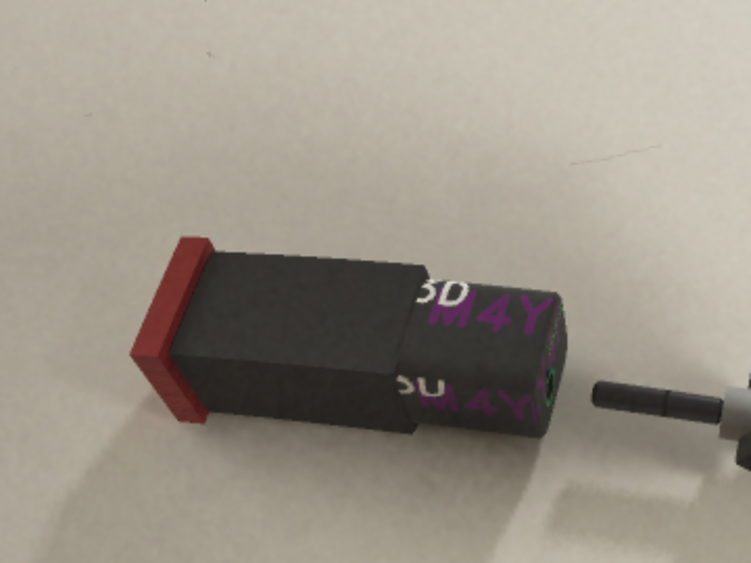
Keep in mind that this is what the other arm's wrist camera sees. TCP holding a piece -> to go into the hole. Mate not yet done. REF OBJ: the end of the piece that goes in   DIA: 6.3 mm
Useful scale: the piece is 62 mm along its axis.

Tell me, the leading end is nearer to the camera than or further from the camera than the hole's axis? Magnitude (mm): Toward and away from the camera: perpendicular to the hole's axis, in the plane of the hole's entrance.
Can't tell exactly from this view: probably between 4.0 mm nearer and 7.0 mm further. A closer look or another angle would help.
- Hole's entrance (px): (550, 387)
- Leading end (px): (593, 393)
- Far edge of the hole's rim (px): (552, 387)
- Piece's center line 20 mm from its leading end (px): (679, 405)
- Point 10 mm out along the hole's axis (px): (592, 393)
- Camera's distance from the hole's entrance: 27.1 cm
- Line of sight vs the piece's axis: 81°
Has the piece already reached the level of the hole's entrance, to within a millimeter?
No
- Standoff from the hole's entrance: 10.2 mm
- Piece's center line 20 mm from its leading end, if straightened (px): (679, 405)
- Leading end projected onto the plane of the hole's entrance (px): (550, 387)
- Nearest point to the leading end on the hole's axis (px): (593, 393)
